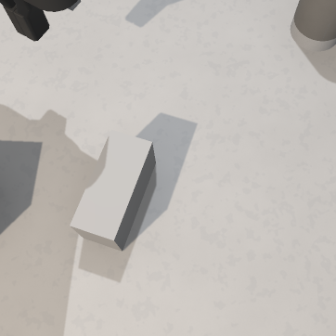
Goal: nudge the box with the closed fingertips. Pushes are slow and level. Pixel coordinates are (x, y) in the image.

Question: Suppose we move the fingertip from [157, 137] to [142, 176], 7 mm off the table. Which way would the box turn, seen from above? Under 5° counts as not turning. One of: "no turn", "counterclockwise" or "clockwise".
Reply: clockwise
